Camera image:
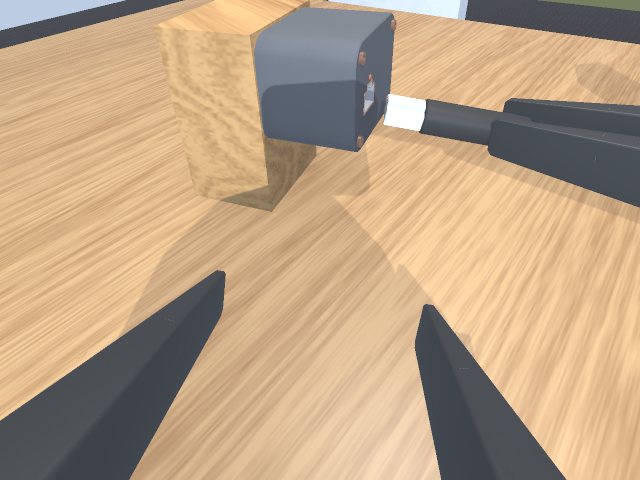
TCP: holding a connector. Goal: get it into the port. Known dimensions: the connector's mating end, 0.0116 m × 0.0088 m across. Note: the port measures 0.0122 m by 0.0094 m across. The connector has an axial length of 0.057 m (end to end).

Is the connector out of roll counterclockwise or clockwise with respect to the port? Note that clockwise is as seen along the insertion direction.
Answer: Counterclockwise

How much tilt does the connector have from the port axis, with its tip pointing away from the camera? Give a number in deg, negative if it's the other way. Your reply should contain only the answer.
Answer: -17

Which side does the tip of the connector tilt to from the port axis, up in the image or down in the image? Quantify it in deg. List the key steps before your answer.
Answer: Tip at [385, 109]
30 mm back along its center line: [459, 122]
If it were straight, that would be at [461, 119]
The difference has a component of 4.0 px down in the image
At about 2.67 px/mm, that's 4.0 / 2.67 = 1.5 mm
Its back end leans asin(1.5 / 30) = 3° that way, so its tip points up in the image
=> Up, 3°

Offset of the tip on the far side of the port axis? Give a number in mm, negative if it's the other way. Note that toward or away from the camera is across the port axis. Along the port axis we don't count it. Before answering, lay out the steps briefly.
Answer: Tip at [385, 109], port at [369, 98]
Gap along the axis ≈ 7.1 mm
Pushed straight in, it lands at [368, 107]
Its miss has a component of 1.0 px farther from the camera
Scale that way ≈ 0.63 px/mm
Offset = 1.0 / 0.63 = 1.6 mm
=> 1.6
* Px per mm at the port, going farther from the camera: 0.6
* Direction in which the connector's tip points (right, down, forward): [-0.98, -0.18, 0.01]
